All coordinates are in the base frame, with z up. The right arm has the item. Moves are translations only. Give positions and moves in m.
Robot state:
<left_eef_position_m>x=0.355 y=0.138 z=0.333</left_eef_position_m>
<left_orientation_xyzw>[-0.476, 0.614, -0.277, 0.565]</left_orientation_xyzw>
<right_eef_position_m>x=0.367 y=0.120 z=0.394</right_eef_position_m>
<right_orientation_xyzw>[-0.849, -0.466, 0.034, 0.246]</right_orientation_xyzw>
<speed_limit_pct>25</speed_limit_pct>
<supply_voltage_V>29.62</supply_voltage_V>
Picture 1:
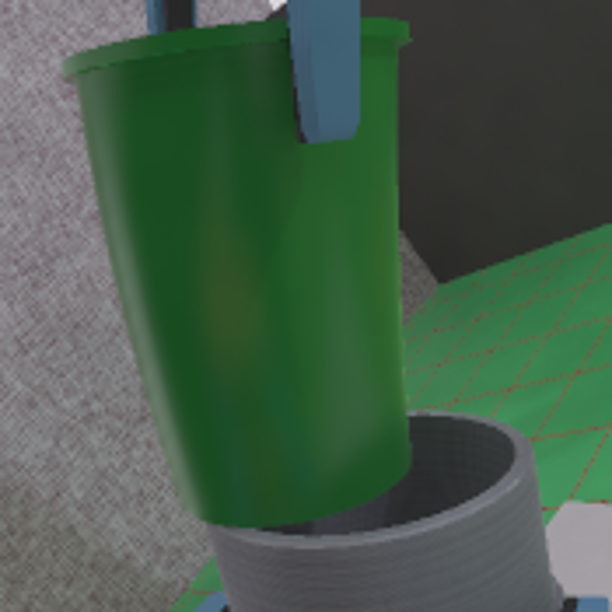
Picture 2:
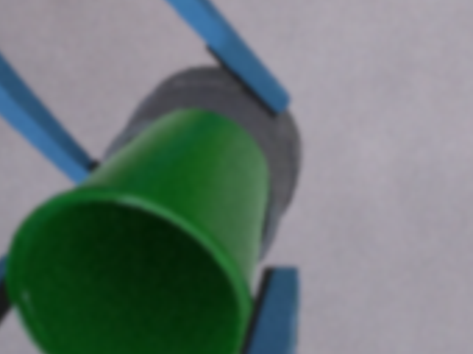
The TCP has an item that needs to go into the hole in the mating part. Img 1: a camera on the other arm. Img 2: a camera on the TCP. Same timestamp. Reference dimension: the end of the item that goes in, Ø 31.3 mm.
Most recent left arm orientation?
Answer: [-0.476, 0.614, -0.277, 0.565]
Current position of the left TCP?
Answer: x=0.355 y=0.138 z=0.333
